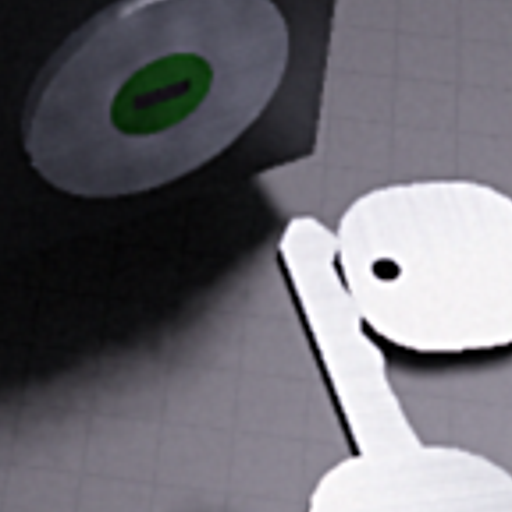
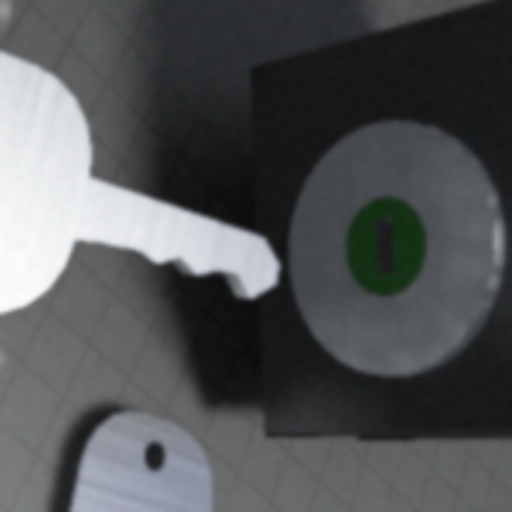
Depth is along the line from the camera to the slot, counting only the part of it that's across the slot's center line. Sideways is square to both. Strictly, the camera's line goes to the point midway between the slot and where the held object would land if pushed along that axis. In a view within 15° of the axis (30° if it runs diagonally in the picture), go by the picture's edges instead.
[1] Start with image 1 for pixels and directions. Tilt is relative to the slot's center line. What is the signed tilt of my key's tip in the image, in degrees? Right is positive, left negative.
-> 10.1°
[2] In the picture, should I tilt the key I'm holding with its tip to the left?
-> Yes
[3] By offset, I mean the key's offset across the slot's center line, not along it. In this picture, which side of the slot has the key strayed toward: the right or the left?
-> It has strayed toward the right.
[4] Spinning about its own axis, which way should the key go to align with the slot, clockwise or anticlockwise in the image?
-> It should go anticlockwise.
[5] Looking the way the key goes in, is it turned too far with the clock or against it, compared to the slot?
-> With it
